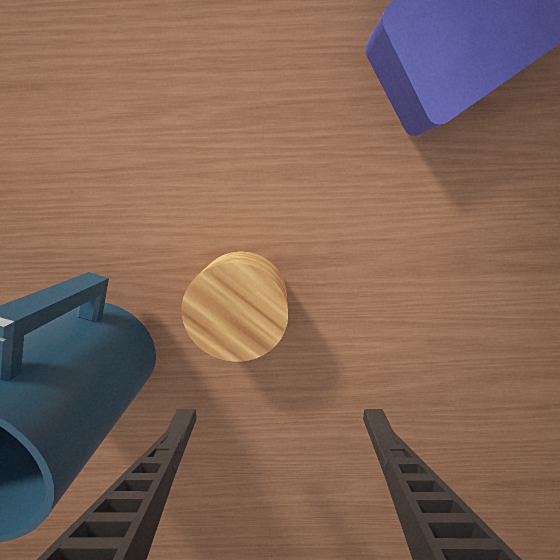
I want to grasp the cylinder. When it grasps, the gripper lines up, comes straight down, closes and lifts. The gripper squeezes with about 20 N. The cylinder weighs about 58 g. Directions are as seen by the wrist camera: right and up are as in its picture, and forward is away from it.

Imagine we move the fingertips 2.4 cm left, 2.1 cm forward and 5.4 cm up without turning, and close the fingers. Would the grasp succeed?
Yes

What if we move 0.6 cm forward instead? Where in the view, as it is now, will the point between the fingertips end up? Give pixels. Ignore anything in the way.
(279, 408)

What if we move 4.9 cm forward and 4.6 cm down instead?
(279, 446)
